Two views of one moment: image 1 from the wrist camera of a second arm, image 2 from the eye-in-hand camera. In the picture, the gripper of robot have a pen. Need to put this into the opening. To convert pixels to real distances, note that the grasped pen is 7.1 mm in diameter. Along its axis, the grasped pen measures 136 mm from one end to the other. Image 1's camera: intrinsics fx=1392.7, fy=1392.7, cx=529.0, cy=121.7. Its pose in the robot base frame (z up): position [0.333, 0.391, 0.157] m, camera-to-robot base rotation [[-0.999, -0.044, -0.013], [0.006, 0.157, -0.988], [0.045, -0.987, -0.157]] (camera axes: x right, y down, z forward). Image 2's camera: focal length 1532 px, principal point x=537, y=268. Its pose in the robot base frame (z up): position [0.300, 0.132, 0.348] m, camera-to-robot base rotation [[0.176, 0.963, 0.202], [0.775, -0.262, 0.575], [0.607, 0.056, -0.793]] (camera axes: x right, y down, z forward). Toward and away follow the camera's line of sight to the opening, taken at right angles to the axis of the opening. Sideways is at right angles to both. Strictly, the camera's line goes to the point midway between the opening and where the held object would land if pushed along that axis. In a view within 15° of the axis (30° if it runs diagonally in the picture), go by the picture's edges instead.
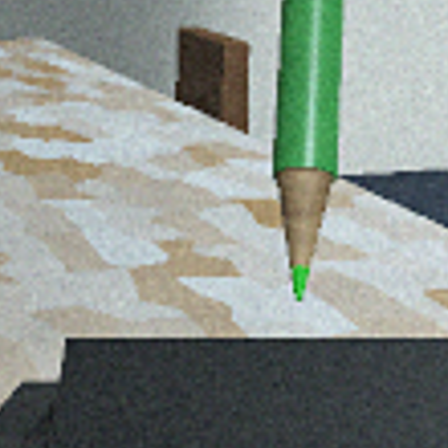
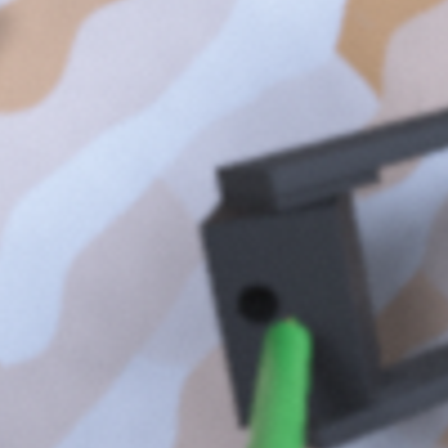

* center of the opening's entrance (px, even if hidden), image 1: x=319, y=384
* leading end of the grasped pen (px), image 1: x=298, y=299
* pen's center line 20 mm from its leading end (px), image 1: x=307, y=124
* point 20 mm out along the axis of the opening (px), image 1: x=331, y=212
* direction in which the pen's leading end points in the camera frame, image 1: [0.01, 0.93, -0.38]
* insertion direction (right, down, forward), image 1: [0.00, 0.89, -0.45]
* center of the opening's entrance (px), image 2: x=258, y=304
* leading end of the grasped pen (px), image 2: x=289, y=321
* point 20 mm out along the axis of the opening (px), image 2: x=241, y=335
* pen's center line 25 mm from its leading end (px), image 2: x=284, y=363
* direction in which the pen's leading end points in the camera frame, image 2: [-0.12, -0.23, 0.96]
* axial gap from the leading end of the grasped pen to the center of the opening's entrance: 7.4 mm
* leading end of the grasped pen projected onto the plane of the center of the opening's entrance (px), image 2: x=294, y=310
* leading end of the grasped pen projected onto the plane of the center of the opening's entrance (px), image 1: x=293, y=367
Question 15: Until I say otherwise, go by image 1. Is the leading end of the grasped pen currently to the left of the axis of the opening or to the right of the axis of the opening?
left
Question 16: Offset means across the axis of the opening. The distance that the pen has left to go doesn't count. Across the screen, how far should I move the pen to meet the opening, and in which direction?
2.9 mm to the right
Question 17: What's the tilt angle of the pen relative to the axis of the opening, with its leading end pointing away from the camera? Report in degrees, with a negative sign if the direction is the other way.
5
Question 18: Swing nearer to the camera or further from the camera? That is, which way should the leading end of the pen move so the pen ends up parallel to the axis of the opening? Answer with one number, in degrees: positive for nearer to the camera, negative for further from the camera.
5
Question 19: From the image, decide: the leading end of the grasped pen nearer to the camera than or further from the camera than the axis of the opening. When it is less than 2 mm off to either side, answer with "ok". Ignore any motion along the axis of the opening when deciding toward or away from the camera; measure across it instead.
nearer
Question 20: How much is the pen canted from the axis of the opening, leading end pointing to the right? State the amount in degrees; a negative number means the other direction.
2
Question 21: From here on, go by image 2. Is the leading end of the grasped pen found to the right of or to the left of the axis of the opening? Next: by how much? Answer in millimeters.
6.1 mm right
